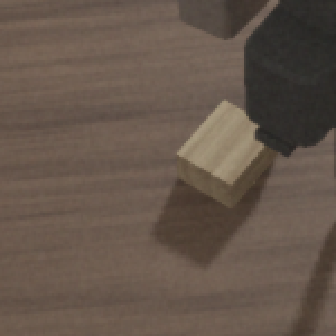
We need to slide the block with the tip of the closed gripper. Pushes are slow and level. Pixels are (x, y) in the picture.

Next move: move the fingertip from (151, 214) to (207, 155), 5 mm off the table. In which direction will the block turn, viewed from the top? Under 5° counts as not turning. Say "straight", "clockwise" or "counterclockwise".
clockwise
